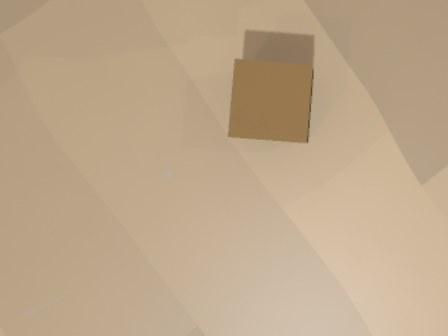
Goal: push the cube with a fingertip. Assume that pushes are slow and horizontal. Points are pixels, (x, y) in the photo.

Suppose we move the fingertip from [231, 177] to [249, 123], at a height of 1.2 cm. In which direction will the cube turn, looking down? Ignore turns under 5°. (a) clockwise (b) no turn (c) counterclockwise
a
